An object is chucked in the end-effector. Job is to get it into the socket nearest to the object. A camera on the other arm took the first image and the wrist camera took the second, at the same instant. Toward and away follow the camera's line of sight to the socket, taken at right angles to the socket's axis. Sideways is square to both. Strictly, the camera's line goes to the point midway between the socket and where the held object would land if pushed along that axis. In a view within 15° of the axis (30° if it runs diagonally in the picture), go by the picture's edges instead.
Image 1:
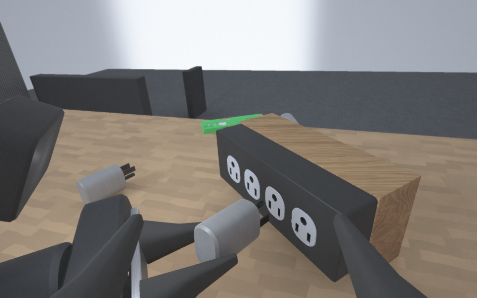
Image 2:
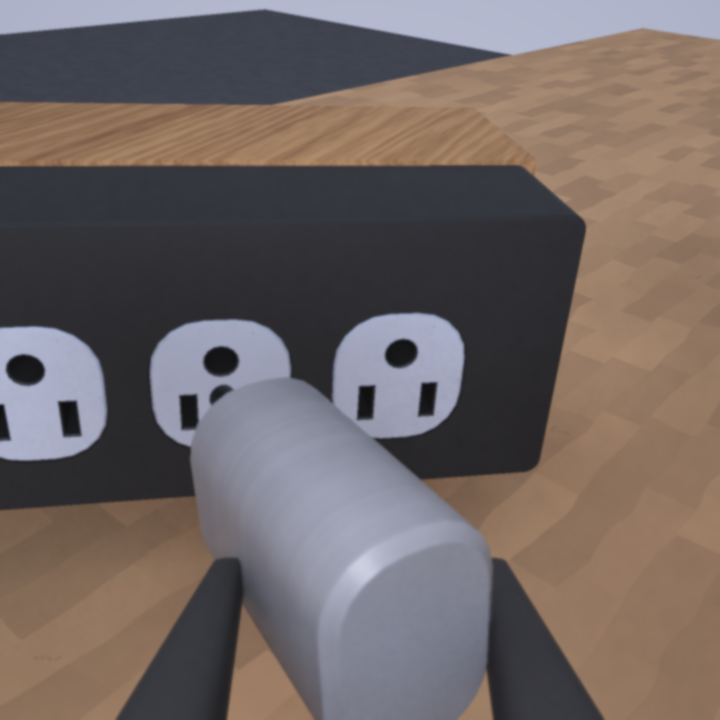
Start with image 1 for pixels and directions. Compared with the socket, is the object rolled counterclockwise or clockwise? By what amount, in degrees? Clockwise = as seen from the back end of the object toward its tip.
3° counterclockwise
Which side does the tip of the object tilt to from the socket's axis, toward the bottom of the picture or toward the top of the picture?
Up
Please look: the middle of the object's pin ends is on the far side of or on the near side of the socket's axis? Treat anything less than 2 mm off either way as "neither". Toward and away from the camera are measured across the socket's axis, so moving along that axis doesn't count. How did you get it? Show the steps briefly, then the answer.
Image 1: tip at (262, 208), socket at (274, 203)
Image 2: tip at (224, 425), socket at (222, 388)
Let g be the gap along the axis, d the offset away from image 1's camera, and s the offset downward in image 1
s ≈ 0.0 mm
In image 1 it looks 10.8 mm out along the axis: 0.87 g + 0.48 d = 10.8
In image 2 it looks 0.0 mm across the axis (right is positive): -0.74 d + 0.67 s = 0.0
Solving: g = 12.4 mm, d = 0.0 mm
Final answer: neither
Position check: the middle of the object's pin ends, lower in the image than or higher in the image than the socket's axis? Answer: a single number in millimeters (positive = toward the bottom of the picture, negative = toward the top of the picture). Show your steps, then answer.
Tip at (262, 208), socket at (274, 203)
Gap along the axis ≈ 12.3 mm
Pushed straight in, it lands at (274, 203)
Its miss has a component of 0.0 px toward the bottom of the picture
Scale that way ≈ 1.22 px/mm
Offset = 0.0 / 1.22 = 0.0 mm
Final answer: 0.0
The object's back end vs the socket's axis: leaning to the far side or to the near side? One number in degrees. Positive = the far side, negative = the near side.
-18
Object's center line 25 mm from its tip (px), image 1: (242, 222)
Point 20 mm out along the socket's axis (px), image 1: (254, 212)
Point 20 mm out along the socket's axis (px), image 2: (226, 450)
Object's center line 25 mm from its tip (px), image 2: (281, 492)
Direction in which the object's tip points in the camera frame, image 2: [-0.48, -0.35, 0.80]
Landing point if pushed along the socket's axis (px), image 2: (222, 388)
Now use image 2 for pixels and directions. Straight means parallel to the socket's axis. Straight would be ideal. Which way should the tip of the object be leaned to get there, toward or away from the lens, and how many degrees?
Toward the lens, 7°
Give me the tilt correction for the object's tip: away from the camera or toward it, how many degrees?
Toward the camera, 7°
